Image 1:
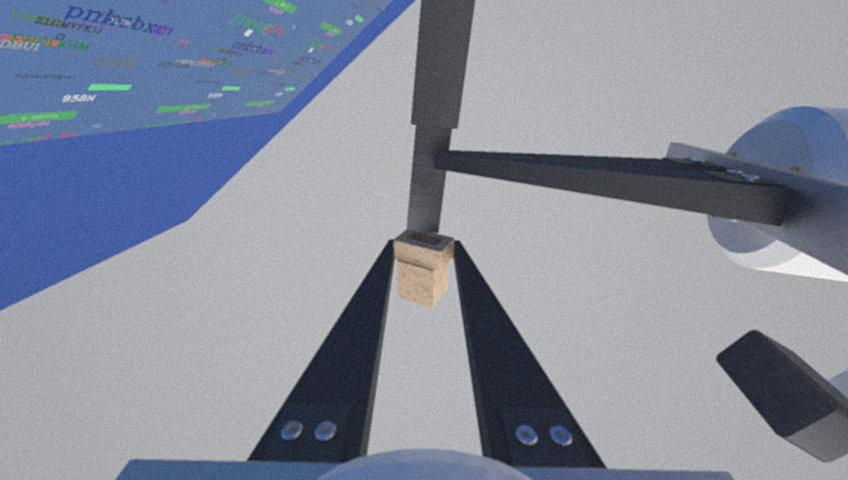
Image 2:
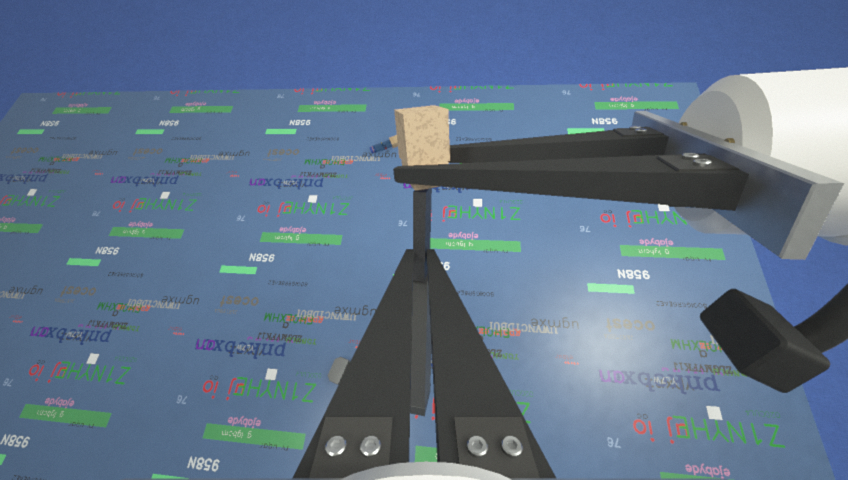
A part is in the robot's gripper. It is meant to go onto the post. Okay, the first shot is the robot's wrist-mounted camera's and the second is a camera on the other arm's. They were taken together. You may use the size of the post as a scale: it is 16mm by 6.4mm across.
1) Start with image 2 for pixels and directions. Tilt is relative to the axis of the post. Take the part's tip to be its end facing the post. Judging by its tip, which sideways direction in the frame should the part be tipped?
Left

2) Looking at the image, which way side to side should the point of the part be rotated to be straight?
Left

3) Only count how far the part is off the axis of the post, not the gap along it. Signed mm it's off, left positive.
-0.9 mm

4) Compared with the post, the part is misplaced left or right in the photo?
Right

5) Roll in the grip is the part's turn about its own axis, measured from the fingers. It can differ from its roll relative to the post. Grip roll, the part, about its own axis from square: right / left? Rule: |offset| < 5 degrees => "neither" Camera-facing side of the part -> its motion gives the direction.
right

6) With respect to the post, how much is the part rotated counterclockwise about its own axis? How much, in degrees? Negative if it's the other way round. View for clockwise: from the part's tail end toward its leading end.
27

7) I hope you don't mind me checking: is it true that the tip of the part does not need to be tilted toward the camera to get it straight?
No

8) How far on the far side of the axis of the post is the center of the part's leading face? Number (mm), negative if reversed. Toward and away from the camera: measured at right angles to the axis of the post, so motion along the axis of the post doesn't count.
-1.5

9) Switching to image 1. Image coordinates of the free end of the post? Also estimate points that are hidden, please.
(422, 229)

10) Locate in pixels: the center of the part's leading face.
(424, 238)

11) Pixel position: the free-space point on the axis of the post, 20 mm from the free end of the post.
(418, 264)

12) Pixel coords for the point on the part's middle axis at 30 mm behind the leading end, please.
(423, 288)

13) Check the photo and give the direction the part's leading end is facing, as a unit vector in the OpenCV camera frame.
[0.01, -0.89, -0.45]

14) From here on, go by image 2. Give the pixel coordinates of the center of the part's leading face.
(424, 180)

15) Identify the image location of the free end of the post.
(422, 188)

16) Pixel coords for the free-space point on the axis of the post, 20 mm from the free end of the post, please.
(423, 147)

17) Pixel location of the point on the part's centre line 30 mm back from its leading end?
(420, 116)

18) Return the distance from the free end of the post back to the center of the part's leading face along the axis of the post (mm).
4.4 mm

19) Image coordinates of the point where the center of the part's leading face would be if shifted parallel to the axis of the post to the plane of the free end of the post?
(424, 188)

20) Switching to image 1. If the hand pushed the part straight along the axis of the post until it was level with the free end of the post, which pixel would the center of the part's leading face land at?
(424, 230)
